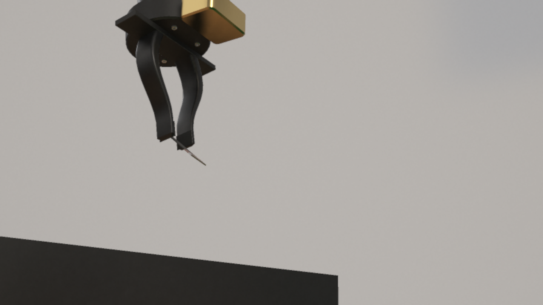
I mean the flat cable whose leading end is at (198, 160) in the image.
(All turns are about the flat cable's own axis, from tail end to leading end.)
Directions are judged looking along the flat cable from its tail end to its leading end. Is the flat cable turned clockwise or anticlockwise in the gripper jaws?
Anticlockwise
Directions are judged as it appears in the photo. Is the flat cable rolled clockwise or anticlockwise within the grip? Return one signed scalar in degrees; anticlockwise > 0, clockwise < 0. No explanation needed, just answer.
-7
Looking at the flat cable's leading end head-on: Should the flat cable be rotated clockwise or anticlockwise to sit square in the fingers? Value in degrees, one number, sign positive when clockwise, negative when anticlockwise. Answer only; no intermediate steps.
-7
